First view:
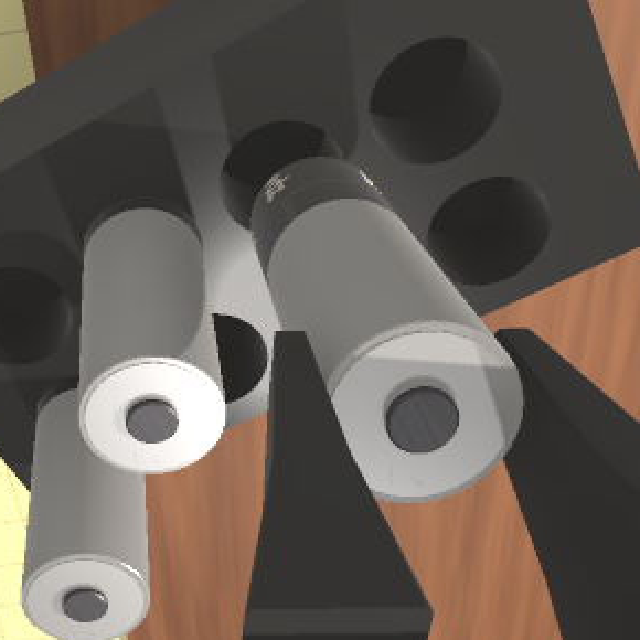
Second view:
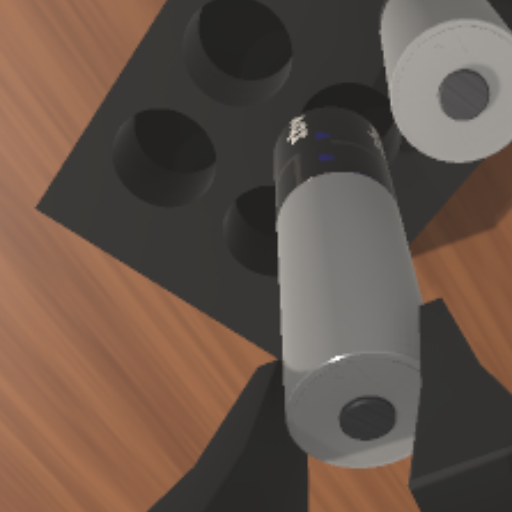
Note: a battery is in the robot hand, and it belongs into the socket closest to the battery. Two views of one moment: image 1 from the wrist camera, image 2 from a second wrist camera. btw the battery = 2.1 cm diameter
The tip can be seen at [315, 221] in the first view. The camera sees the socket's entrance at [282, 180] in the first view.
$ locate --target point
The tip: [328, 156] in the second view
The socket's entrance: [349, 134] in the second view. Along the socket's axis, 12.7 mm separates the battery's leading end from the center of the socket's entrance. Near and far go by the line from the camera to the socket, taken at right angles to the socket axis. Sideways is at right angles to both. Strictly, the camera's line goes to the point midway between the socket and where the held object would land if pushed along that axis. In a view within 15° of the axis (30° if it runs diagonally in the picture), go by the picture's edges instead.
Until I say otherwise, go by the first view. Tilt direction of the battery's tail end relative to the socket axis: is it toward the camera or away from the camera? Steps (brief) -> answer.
If it were straight, the battery would be seen about 29° from end-on
It's seen about 19° from end-on
Its tail end leans 29 - 19 = 10° toward the camera, so its tip points away from the camera
Answer: toward
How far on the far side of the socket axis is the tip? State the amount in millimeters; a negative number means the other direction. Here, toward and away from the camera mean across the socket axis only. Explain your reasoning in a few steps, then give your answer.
The first view: tip at [315, 221], socket at [282, 180]
The second view: tip at [328, 156], socket at [349, 134]
Let g be the gap along the axis, d the offset away from the first view's camera, and s the offset to the right in the first view
s ≈ 3.0 mm
In the first view it looks 7.8 mm out along the axis: 0.44 g + 0.9 d - 0.02 s = 7.8
In the second view it looks 4.2 mm out along the axis: 0.3 g - 0.67 d + 0.68 s = 4.2
Solving: g = 12.8 mm, d = 2.5 mm
Answer: +2.5
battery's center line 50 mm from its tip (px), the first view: [379, 341]
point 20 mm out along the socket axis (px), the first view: [299, 235]
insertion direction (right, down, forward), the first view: [0.00, -0.59, 0.81]
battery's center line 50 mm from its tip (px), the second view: [352, 318]
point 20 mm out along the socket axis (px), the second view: [348, 168]
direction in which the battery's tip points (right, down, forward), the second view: [-0.10, -0.60, 0.79]
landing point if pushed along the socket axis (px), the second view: [330, 136]
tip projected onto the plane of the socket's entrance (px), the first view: [303, 187]
